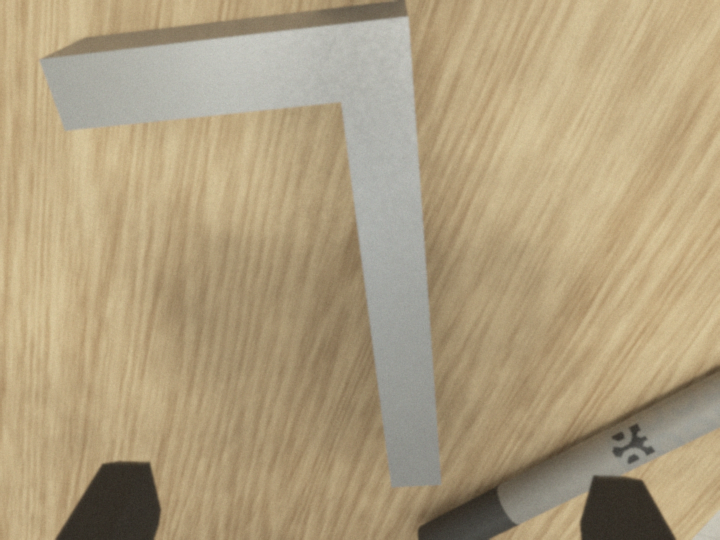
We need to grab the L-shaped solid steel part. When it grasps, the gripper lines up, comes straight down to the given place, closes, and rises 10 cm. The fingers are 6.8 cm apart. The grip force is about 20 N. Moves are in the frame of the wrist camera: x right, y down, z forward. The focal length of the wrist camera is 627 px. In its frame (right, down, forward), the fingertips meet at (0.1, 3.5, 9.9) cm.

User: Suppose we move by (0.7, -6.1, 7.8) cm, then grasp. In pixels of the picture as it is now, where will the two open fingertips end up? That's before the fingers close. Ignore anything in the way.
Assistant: (271, 176) and (512, 181)

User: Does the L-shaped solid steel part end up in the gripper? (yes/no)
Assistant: yes

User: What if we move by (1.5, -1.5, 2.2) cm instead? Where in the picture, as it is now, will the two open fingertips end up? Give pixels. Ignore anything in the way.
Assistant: (270, 369) and (623, 379)

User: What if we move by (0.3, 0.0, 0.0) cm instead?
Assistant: (172, 486) and (603, 499)
